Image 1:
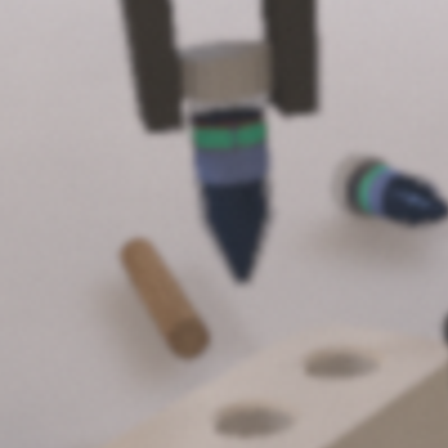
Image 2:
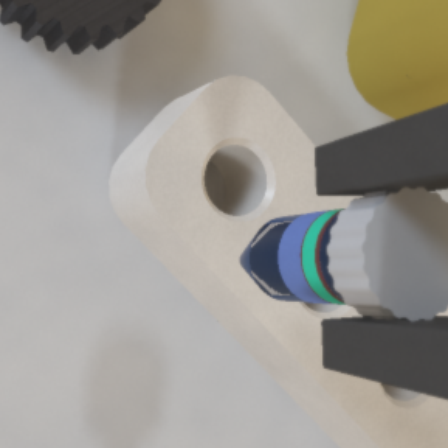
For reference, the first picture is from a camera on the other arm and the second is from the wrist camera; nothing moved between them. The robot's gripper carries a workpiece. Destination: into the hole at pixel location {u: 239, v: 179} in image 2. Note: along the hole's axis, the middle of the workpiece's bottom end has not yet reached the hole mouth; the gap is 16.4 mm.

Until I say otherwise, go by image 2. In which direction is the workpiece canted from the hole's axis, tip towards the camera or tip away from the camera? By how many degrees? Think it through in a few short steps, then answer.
If it were straight, the workpiece would be seen about 30° from end-on
It's seen about 30° from end-on
Its tail end leans 30 - 30 = 0°
Final answer: 0 deg
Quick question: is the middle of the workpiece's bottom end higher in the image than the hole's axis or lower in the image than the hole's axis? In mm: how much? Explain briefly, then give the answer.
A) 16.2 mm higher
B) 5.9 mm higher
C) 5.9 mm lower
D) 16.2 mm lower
Tip at [247, 260], hole at [239, 179]
Gap along the axis ≈ 16.4 mm
Pushed straight in, it lands at [208, 261]
Its miss has a component of 77.1 px down in the image
Scale that way ≈ 4.76 px/mm
Offset = 77.1 / 4.76 = 16.2 mm
Final answer: D
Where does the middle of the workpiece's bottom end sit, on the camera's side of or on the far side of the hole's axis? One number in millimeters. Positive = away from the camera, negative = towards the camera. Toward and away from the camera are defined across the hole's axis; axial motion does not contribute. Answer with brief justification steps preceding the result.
Image 2: tip at [247, 260], hole at [239, 179]
Image 1: tip at [243, 283], hole at [341, 362]
Let g be the gap along the axis, d the offset away from image 2's camera, and s the offset downward in image 2
s ≈ 16.2 mm
In image 2 it looks -1.6 mm out along the axis: 0.5 g + 0.86 d - 0.08 s = -1.6
In image 1 it looks 16.8 mm out along the axis: 0.93 g - 0.34 d - 0.11 s = 16.8
Solving: g = 16.4 mm, d = -9.9 mm
Final answer: -9.9
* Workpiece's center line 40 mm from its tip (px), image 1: [224, 80]
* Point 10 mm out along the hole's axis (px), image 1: [338, 314]
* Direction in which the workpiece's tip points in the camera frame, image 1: [0.08, 0.90, 0.43]
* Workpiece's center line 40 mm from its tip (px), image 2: [389, 255]
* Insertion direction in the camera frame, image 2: [-0.37, 0.02, 0.93]
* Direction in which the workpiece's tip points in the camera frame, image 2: [-0.37, 0.02, 0.93]
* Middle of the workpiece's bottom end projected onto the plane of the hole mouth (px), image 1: [250, 360]
